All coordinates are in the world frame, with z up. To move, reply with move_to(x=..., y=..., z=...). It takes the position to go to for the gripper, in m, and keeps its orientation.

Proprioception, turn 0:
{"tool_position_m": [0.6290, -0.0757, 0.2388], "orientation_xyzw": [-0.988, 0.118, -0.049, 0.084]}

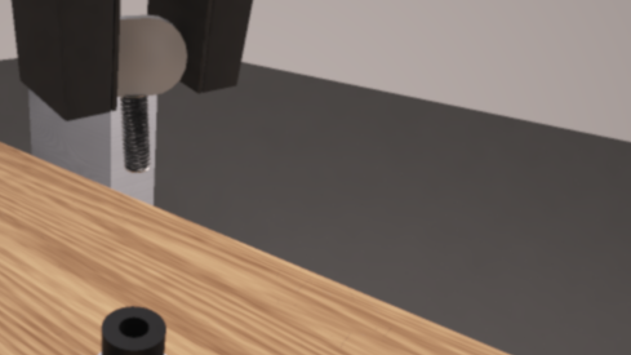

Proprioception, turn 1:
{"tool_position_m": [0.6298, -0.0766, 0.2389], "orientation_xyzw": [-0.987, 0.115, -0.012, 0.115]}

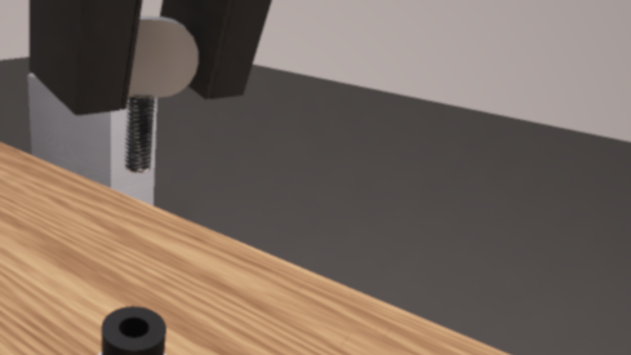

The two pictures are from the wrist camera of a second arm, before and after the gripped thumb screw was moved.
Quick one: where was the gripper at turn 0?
[0.6290, -0.0757, 0.2388]
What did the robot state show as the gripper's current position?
[0.6298, -0.0766, 0.2389]
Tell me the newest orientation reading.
[-0.987, 0.115, -0.012, 0.115]
